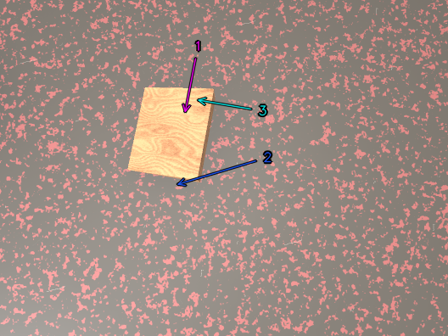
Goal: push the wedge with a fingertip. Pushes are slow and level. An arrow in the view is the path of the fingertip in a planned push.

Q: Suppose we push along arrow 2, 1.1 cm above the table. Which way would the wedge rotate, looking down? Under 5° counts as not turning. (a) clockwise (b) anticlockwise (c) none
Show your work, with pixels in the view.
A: The push goes from [255, 160] to [178, 184].
In the view, it goes mostly left.
The center of mass is at [180, 133].
The push's line passes below the center of mass.
Pushing left, below the center of mass, turns it clockwise.
Answer: a
